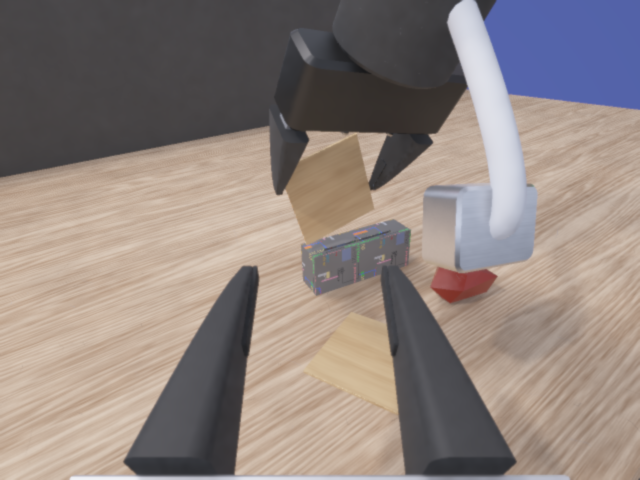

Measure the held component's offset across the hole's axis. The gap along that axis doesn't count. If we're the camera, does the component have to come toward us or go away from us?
away from us
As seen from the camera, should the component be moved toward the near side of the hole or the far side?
far
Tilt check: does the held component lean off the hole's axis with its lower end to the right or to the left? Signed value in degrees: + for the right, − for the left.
13
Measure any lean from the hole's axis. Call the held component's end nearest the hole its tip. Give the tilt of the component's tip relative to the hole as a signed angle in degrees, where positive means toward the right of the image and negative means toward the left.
+13°
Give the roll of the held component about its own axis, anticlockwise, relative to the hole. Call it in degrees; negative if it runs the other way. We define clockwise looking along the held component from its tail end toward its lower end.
-1
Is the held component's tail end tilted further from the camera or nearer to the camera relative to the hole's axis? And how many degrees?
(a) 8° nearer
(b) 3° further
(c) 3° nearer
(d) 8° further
a
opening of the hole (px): (358, 240)
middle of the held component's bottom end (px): (341, 226)
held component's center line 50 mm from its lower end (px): (325, 174)
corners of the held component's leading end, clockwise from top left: (307, 244), (372, 208), (373, 209), (308, 245)
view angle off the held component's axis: 56°
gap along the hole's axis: 15.4 mm
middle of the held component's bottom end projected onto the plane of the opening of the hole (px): (341, 242)
